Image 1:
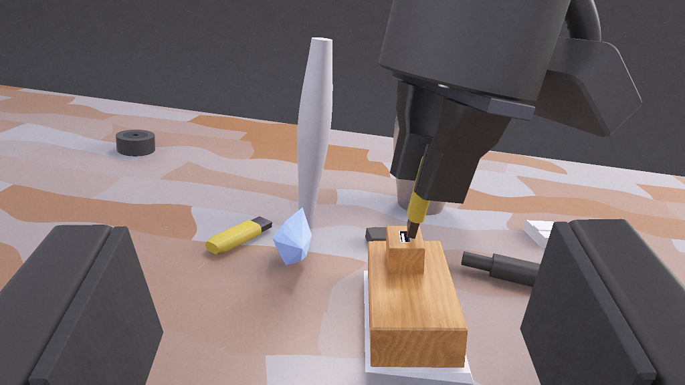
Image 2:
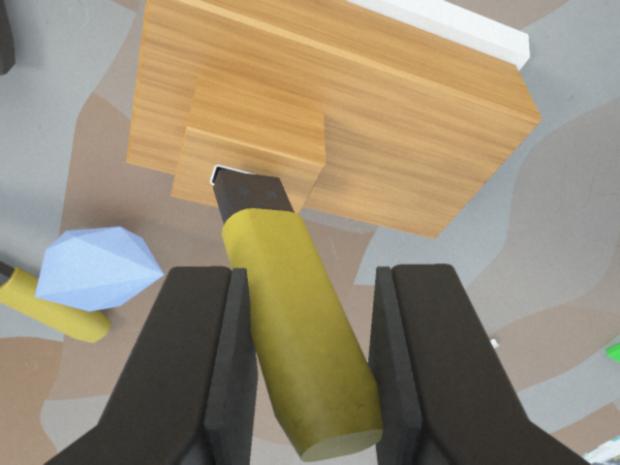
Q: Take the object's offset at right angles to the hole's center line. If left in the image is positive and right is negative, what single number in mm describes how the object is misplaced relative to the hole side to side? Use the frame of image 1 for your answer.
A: -3.2 mm

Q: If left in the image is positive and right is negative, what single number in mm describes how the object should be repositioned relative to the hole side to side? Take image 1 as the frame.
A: +3.2 mm

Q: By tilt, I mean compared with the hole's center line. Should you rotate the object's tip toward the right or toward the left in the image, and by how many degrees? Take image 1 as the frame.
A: Toward the right, 10.1°

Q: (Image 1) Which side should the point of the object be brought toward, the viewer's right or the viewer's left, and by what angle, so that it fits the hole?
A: The viewer's right, 10.1°

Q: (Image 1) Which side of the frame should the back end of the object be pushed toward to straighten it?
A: Left

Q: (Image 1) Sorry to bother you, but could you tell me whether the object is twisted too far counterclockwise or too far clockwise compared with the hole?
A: Clockwise

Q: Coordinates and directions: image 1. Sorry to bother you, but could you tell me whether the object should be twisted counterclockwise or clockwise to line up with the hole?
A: Counterclockwise

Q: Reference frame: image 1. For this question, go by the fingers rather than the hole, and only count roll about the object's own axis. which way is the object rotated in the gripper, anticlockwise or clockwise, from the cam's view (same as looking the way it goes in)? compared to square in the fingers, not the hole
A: clockwise

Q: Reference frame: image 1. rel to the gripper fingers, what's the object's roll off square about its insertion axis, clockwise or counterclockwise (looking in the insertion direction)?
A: clockwise

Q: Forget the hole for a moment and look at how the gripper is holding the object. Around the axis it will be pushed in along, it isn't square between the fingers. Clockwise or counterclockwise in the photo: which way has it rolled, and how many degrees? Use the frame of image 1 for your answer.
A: clockwise, 24.5 degrees

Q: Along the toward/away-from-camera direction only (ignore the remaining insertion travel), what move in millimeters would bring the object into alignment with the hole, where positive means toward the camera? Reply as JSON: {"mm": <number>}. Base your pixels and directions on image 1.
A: {"mm": 0.7}

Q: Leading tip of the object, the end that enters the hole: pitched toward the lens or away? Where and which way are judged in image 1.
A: Away
